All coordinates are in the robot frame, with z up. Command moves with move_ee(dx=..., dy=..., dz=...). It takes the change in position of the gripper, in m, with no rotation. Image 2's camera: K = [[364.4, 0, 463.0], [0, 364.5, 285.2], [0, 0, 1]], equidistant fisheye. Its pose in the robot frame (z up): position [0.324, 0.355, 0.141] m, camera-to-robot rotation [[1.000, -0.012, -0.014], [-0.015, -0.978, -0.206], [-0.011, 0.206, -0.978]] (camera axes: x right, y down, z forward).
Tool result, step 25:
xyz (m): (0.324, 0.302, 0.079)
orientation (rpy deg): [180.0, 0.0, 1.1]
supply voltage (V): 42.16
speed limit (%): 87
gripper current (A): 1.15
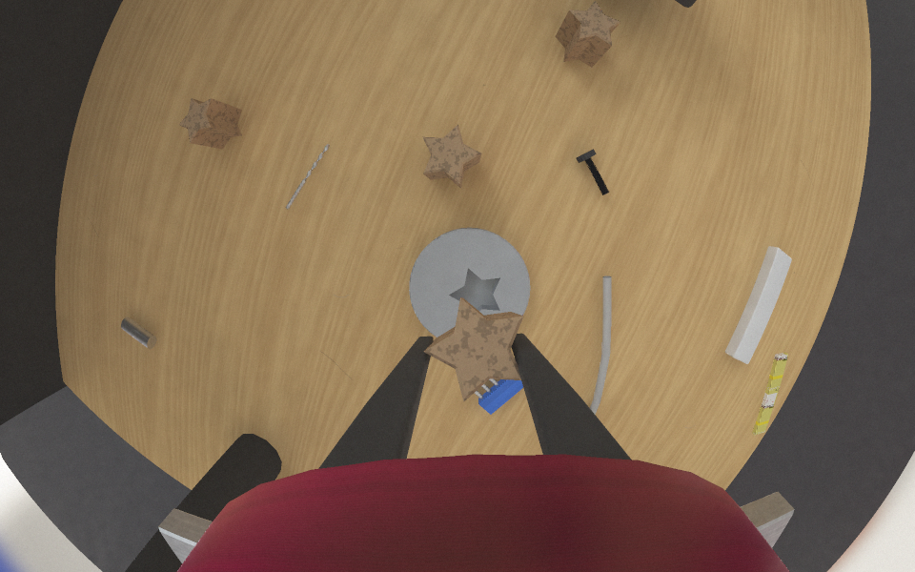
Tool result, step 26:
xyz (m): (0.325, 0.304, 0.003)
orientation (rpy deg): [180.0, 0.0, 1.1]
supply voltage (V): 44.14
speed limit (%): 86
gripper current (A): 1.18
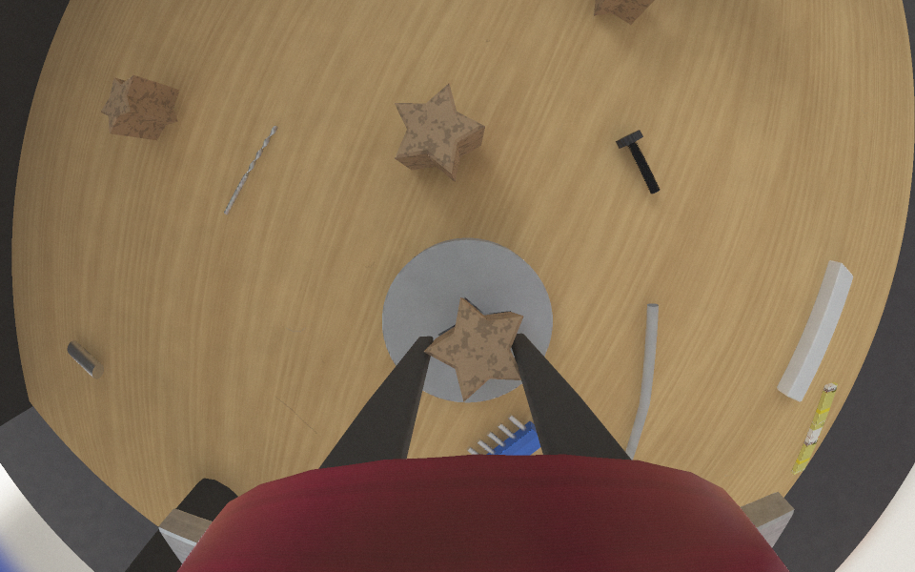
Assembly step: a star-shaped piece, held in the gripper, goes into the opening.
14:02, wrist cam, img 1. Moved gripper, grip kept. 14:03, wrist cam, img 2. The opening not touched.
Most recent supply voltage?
44.14 V
